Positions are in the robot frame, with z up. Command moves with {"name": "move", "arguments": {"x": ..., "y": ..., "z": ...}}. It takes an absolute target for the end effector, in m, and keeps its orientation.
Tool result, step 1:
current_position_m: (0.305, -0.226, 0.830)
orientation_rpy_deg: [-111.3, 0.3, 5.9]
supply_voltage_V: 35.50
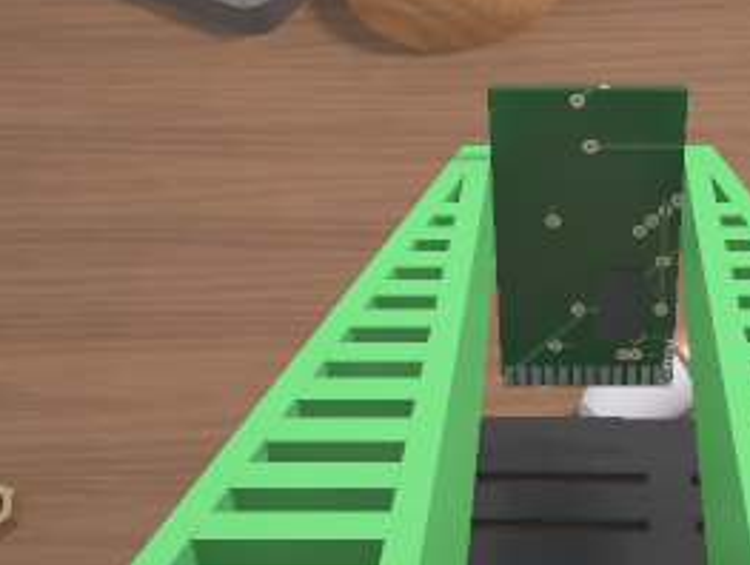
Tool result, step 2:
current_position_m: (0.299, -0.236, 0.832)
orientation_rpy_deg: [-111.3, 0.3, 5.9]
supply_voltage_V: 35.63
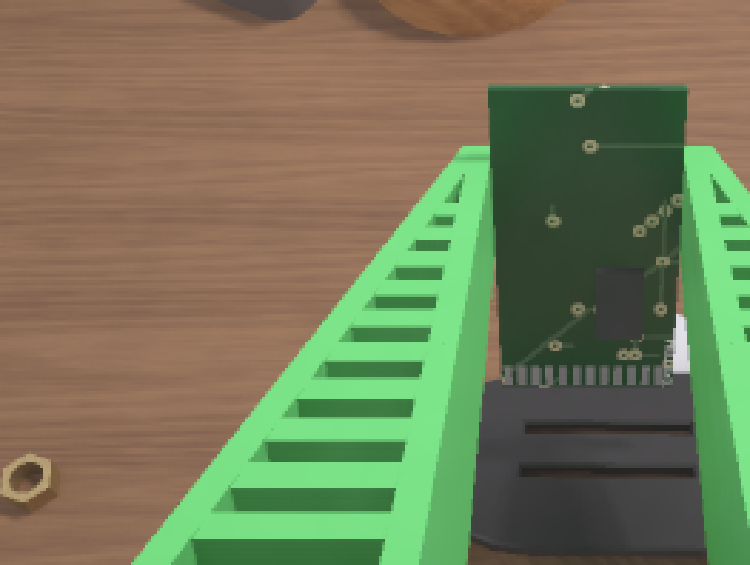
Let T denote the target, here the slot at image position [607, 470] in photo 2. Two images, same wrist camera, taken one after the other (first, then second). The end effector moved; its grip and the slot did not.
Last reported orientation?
[-111.3, 0.3, 5.9]
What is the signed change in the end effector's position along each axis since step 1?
(-0.006, -0.010, 0.002)
